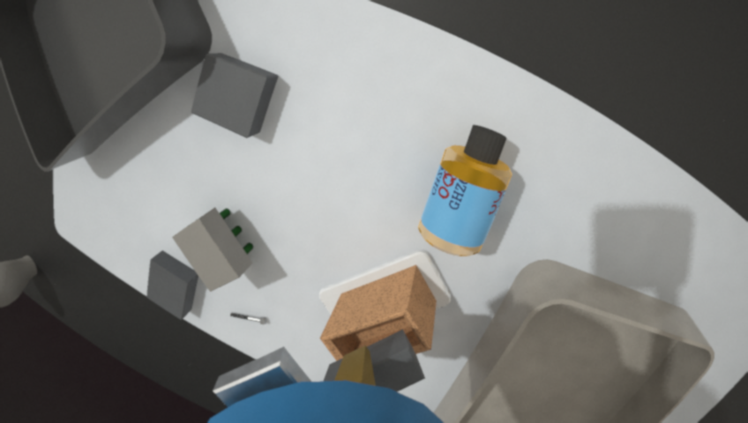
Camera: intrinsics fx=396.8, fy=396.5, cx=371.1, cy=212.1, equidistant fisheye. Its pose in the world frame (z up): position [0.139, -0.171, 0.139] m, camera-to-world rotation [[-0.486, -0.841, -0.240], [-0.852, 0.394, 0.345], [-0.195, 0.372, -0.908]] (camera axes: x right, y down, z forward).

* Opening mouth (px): (373, 345)
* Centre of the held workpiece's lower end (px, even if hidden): (372, 359)
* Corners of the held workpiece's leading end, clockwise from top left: (331, 364), (401, 330), (414, 354), (344, 387)
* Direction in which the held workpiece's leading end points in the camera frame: [0.01, 0.08, 1.00]
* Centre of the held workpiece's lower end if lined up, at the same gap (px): (369, 360)
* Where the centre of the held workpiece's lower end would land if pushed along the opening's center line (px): (377, 344)

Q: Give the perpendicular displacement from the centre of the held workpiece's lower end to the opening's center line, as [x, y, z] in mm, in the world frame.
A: [0.1, 1.9, 0.0]

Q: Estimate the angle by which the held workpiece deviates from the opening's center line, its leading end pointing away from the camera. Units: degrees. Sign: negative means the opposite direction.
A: 28

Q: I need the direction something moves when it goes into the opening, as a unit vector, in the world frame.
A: [0.00, 0.00, -1.00]

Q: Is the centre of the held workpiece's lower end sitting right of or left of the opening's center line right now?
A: Right

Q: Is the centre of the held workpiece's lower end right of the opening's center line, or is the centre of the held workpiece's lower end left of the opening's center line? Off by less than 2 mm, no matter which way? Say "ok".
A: ok

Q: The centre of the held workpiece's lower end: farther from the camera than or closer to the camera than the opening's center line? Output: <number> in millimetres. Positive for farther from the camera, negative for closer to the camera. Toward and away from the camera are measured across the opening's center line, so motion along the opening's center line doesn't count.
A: -1

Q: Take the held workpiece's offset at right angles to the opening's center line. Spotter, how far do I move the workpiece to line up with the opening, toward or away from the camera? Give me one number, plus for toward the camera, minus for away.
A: -1 mm
